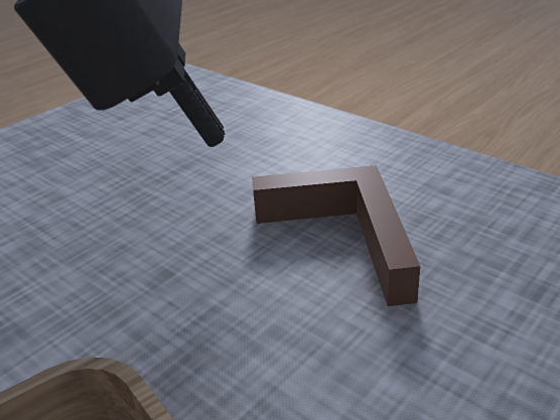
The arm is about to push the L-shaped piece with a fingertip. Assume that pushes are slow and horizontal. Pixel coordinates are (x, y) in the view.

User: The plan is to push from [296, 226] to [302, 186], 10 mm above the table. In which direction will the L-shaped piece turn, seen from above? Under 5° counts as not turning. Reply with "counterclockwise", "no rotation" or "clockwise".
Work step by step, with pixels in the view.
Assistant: In the view, it goes mostly up.
The center of mass is at [350, 215].
The push's line passes left of the center of mass.
Pushing up, left of the center of mass, turns it clockwise.
Answer: clockwise
